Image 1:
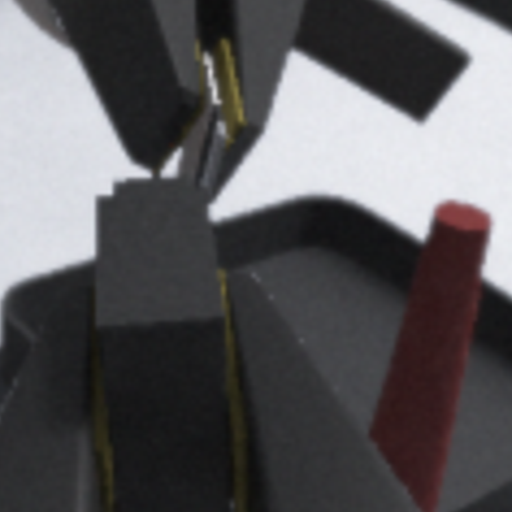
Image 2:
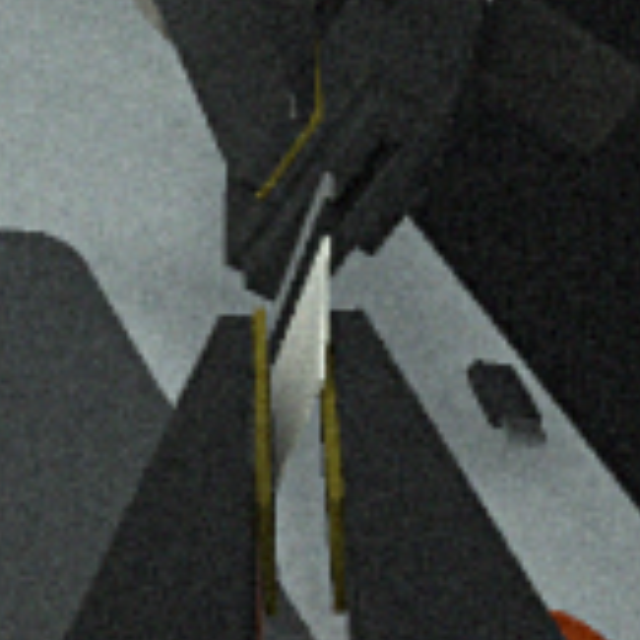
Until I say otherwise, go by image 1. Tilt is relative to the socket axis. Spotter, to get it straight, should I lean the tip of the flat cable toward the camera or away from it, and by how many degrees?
Away from the camera, 6°

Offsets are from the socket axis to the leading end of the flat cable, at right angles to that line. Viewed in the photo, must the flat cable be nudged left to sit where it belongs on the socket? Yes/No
Yes
